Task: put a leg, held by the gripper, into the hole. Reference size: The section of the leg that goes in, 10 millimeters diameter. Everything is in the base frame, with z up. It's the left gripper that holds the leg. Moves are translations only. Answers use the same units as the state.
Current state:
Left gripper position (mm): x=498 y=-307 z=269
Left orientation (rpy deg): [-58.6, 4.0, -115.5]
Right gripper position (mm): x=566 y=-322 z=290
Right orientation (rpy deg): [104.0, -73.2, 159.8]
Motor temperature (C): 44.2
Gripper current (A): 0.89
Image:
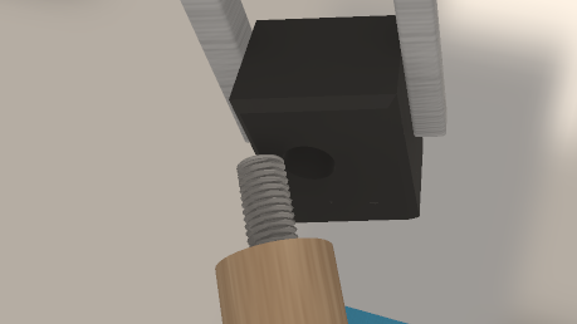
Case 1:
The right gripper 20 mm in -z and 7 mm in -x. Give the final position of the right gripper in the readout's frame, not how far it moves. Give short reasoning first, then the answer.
Now at x=566 y=-322 z=290
Move by x=-7 y=0 z=-20
x: 566 - 7 = 559
y: -322 + 0 = -322
z: 290 - 20 = 270
Answer: x=559 y=-322 z=270
